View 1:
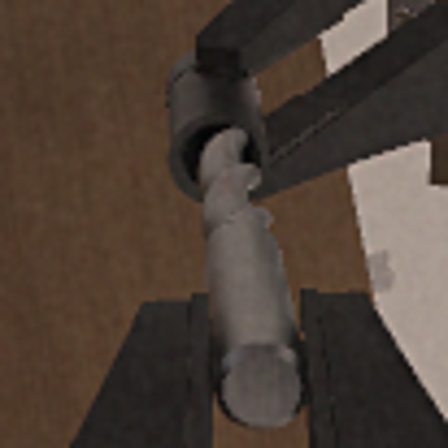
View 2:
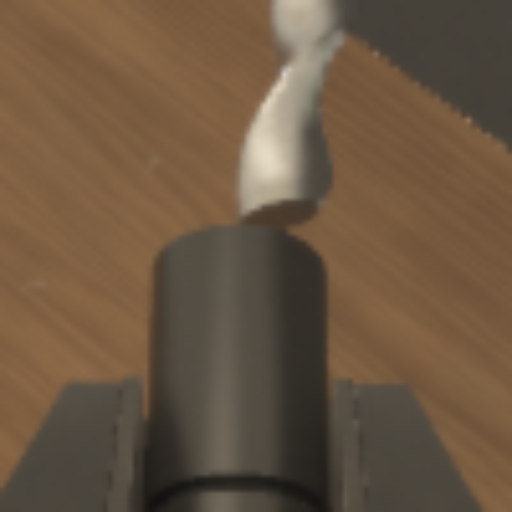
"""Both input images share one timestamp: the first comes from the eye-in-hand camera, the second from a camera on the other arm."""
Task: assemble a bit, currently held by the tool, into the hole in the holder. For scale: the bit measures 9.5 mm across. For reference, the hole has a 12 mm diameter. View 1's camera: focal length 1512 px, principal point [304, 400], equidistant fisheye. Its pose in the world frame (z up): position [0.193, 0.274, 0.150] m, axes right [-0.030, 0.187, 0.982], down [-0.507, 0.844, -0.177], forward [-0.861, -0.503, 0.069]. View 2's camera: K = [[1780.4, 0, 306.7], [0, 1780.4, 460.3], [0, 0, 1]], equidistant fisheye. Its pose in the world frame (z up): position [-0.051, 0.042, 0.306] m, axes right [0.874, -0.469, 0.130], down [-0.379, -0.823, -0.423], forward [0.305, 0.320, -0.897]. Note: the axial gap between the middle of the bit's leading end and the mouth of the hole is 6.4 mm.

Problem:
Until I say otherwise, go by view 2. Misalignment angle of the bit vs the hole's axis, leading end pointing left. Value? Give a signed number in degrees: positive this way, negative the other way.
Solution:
8

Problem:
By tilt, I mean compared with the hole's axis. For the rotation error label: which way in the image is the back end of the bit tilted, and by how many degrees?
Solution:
Right, 8°

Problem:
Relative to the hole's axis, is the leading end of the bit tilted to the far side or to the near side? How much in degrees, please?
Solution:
0°
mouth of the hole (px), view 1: [219, 159]
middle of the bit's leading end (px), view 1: [225, 152]
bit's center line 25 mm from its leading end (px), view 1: [232, 192]
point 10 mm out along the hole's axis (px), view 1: [222, 183]
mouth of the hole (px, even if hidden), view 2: [239, 275]
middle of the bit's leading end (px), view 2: [278, 216]
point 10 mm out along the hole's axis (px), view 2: [240, 192]
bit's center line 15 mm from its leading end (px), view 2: [299, 100]
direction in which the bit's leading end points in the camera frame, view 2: [-0.13, 0.87, -0.48]
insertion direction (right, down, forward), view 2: [0.01, 0.88, -0.48]
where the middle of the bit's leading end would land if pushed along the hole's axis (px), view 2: [279, 270]
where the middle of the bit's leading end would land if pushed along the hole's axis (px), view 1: [224, 138]

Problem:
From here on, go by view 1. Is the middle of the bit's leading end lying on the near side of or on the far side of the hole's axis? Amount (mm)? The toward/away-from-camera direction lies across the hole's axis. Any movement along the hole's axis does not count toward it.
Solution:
3.7 mm to the near side
